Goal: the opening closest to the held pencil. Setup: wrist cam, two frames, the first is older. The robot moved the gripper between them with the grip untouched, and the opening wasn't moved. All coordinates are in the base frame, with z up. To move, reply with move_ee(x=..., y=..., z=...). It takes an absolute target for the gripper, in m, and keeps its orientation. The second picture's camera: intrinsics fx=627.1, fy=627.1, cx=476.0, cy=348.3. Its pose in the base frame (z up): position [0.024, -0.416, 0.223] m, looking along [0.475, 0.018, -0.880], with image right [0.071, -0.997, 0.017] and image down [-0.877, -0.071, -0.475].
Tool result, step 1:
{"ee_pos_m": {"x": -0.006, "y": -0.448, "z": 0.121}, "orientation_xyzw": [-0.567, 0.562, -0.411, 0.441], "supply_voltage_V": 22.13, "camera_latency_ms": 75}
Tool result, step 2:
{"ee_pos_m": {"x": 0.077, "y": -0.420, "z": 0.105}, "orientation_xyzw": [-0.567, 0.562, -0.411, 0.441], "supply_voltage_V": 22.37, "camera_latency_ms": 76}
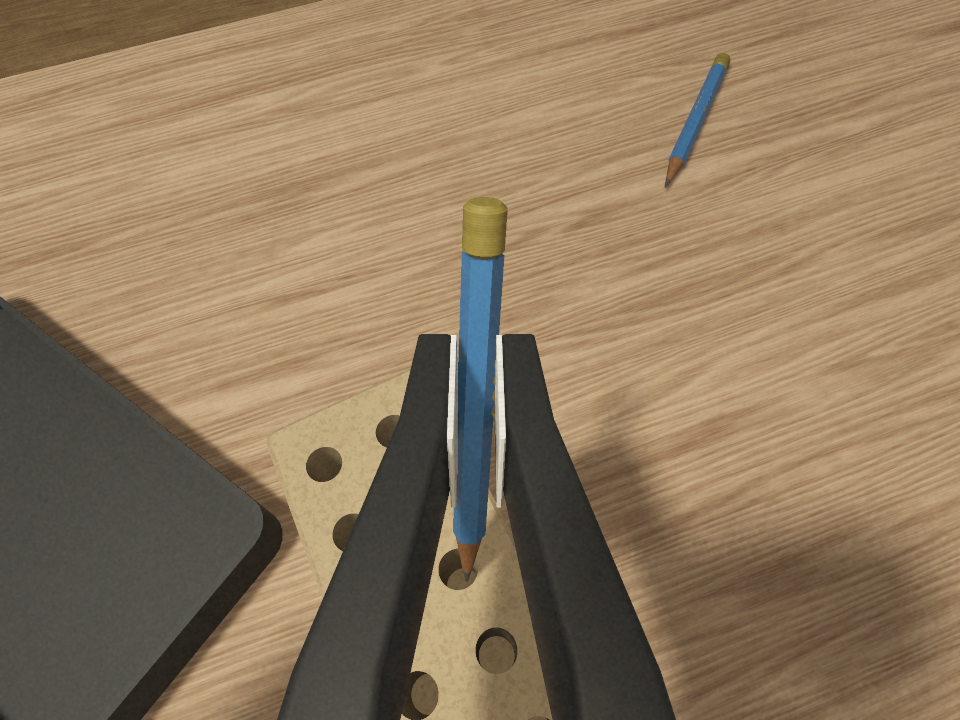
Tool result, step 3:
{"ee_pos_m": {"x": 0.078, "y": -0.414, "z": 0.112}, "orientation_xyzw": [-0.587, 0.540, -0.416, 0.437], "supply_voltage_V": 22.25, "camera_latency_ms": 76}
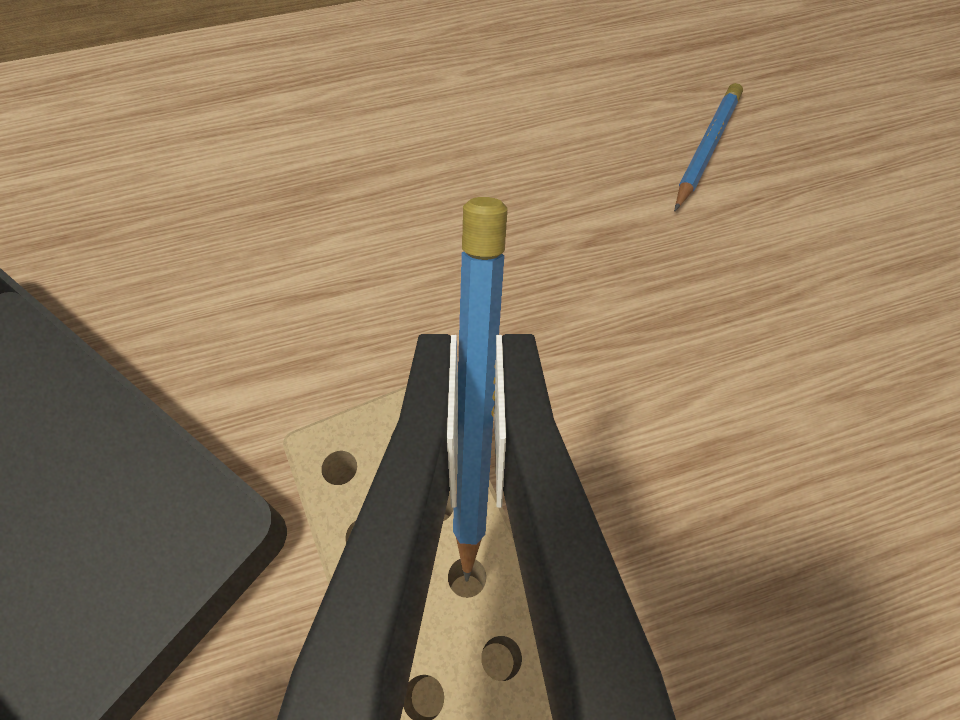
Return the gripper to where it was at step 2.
move_ee(x=0.077, y=-0.420, z=0.105)

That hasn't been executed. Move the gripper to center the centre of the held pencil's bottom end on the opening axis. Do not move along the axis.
move_ee(x=0.080, y=-0.414, z=0.112)

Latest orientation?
[-0.587, 0.540, -0.416, 0.437]

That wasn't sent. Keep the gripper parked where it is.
move_ee(x=0.078, y=-0.414, z=0.112)
